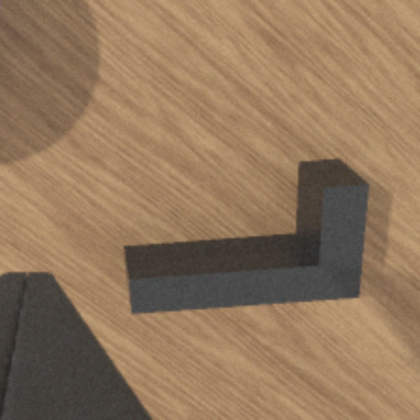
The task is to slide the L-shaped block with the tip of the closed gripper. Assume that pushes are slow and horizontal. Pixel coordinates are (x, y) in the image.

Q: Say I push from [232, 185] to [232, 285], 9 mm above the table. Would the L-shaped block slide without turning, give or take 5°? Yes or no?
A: No

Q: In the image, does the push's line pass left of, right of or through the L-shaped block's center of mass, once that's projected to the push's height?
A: Left of it

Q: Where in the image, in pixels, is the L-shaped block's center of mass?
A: [260, 254]

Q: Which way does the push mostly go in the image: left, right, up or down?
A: down
